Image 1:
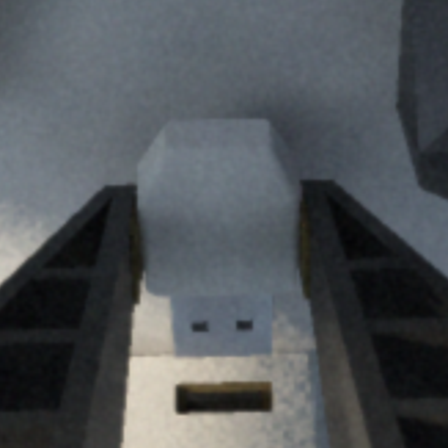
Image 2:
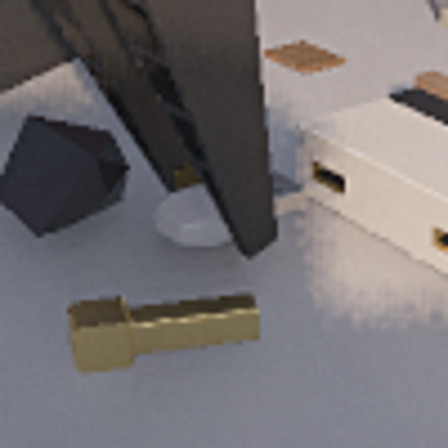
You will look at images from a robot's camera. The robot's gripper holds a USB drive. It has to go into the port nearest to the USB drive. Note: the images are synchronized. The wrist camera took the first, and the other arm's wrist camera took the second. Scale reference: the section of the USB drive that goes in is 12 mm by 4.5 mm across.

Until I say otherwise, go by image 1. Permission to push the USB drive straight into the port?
Yes. It's lined up and straight, so push it straight in.
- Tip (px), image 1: (223, 343)
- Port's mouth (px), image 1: (224, 397)
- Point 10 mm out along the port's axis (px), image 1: (222, 344)
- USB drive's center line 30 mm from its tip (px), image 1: (217, 153)
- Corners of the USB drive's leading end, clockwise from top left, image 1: (173, 331), (271, 328), (273, 356), (173, 359)
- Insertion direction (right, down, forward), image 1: [0.01, 0.73, 0.68]
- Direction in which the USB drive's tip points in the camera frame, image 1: [0.01, 0.73, 0.68]
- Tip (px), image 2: (291, 188)
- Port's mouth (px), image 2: (327, 177)
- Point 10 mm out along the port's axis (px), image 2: (292, 188)
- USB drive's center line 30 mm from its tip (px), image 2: (179, 223)
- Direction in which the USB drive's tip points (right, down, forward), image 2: [0.75, -0.32, 0.58]
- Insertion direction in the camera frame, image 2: [0.75, -0.32, 0.58]
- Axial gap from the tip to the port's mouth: 10.3 mm
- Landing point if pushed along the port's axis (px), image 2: (327, 176)
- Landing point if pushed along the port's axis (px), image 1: (224, 398)
